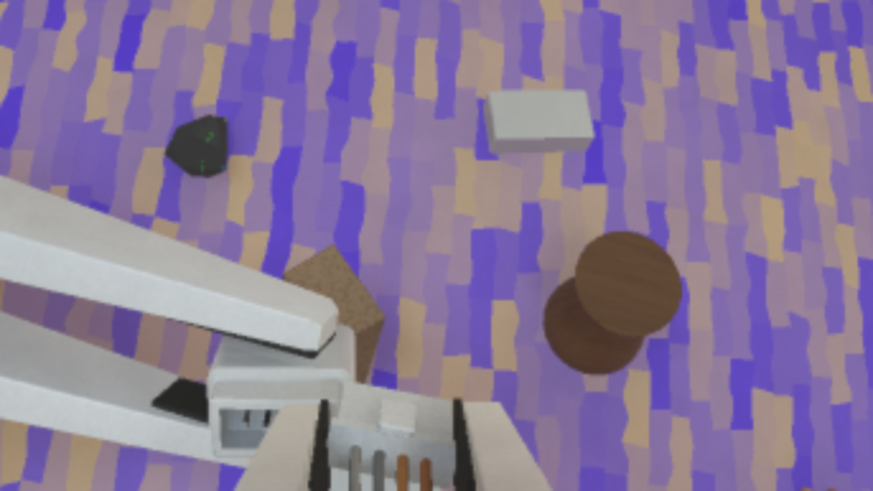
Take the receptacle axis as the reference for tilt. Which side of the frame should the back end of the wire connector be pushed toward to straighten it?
Right

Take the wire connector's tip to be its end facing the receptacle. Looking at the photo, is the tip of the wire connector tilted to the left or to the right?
To the right.

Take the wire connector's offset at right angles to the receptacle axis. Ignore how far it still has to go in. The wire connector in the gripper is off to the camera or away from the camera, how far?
To the camera, 5.1 mm.

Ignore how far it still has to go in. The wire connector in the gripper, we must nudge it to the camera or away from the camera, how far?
Away from the camera, 5.1 mm.

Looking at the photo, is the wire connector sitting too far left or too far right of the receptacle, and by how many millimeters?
Too far right, 16.5 mm

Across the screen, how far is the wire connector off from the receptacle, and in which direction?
16.5 mm to the right

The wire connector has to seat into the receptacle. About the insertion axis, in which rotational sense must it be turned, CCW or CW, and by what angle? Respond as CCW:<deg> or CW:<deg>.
CCW:10

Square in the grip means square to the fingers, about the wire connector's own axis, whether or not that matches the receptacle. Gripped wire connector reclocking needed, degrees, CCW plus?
+12°

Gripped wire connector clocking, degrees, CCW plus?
-12°
